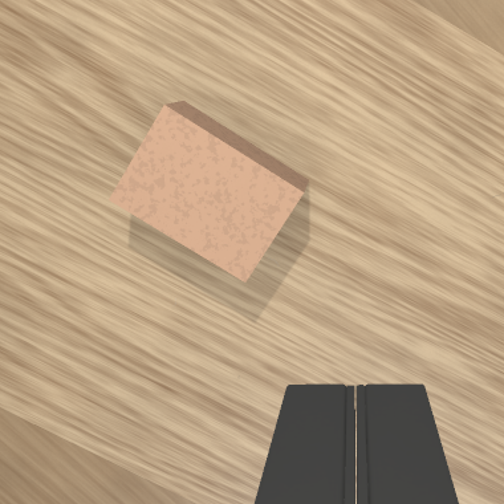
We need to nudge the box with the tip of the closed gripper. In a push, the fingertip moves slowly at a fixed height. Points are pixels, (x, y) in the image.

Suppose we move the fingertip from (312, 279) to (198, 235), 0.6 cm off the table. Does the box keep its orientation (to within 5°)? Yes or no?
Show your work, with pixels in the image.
In the image, it goes mostly left.
The center of mass is at (213, 189). Projected to the push's height, it's at (218, 185).
The push's line passes below the center of mass.
Pushing left, below the center of mass, turns it clockwise.
Answer: No
